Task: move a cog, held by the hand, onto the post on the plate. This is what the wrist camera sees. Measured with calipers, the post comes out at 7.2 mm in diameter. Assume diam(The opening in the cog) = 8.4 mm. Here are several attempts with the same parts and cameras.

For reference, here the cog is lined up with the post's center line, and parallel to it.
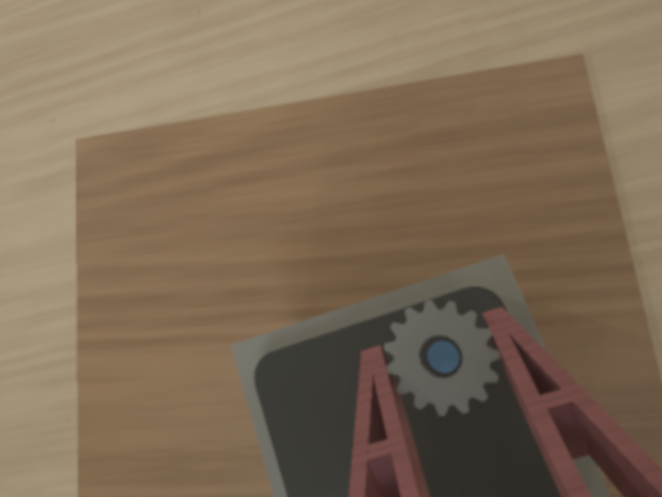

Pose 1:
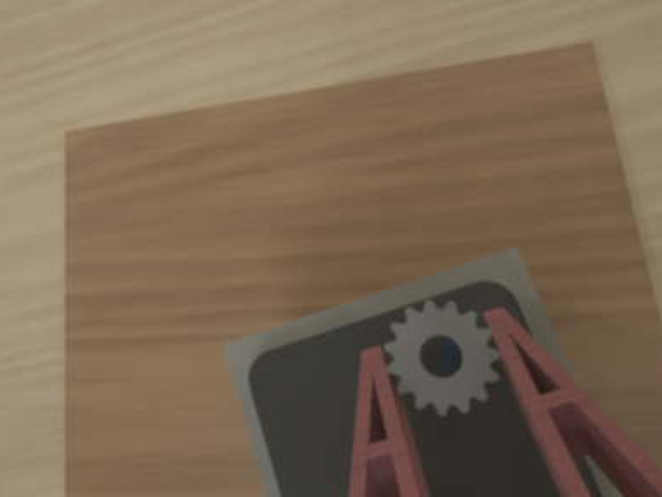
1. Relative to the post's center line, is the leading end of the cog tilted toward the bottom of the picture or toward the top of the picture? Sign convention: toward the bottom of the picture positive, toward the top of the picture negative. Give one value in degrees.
0

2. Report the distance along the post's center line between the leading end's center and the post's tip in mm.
Hard to tell from nearly end-on: probably 0 to 6 mm. A look from the side would settle it.

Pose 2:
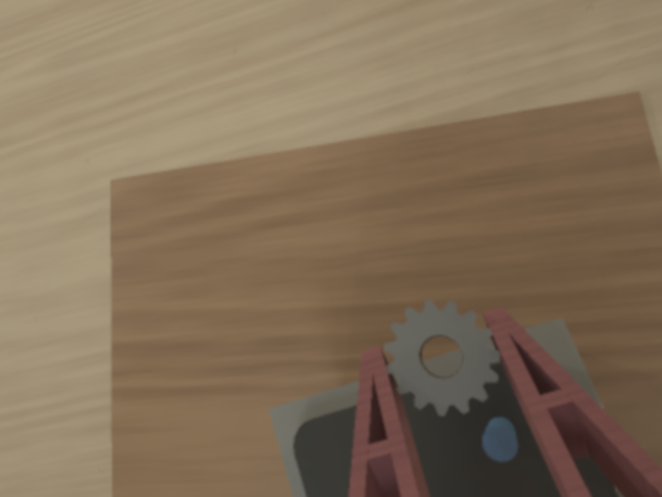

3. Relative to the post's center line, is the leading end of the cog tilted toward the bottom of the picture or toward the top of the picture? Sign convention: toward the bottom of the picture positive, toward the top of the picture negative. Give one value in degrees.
-2

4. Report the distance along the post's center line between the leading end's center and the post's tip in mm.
Hard to tell from nearly end-on: probably 0 to 16 mm. A look from the side would settle it.

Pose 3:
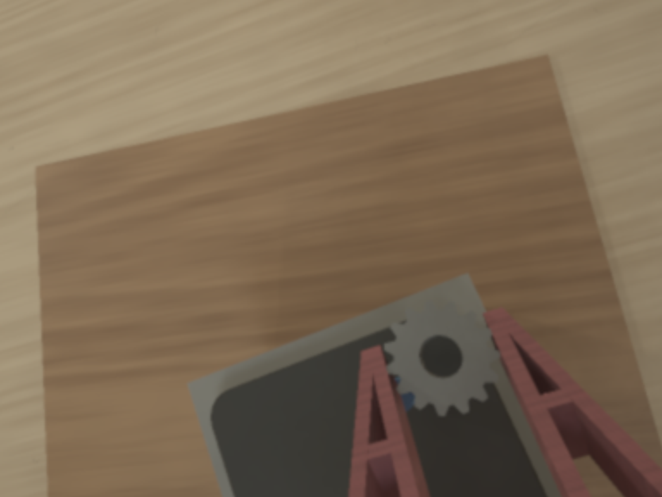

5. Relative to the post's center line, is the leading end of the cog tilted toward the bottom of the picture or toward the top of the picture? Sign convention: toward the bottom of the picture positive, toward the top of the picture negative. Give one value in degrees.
0

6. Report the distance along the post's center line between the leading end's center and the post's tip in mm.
Hard to tell from nearly end-on: probably 0 to 6 mm. A look from the side would settle it.

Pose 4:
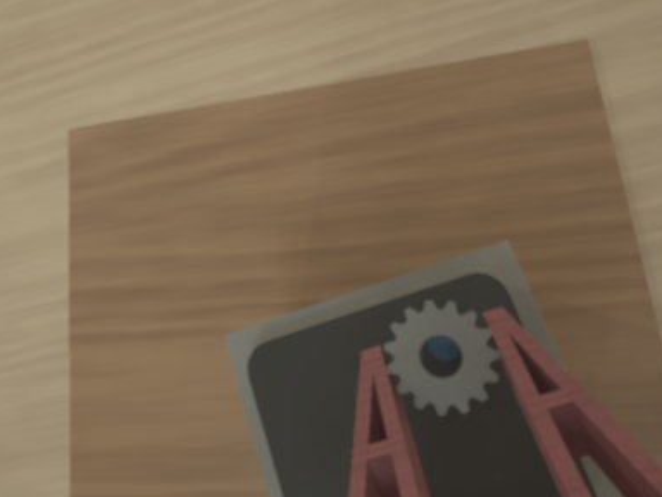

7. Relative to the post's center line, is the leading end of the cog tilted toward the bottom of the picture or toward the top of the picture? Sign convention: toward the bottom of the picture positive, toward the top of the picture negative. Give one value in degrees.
0

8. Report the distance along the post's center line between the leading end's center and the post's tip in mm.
Hard to tell from nearly end-on: probably 0 to 11 mm. A look from the side would settle it.

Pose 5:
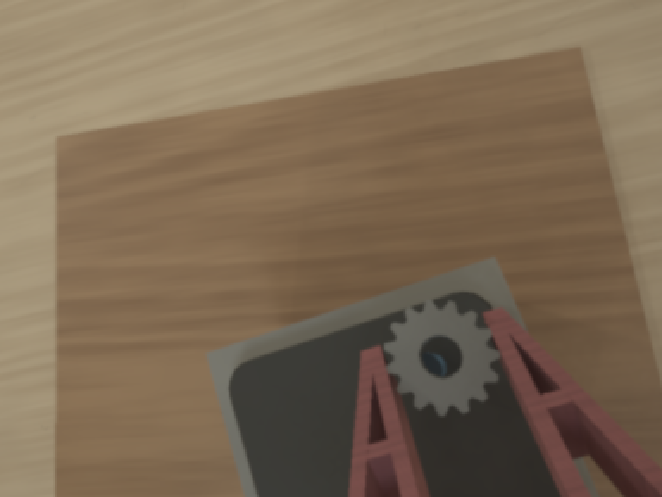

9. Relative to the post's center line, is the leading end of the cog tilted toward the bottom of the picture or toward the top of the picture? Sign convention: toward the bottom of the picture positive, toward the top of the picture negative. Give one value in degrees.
0

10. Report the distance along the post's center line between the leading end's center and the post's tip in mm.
Hard to tell from nearly end-on: probably 0 to 5 mm. A look from the side would settle it.
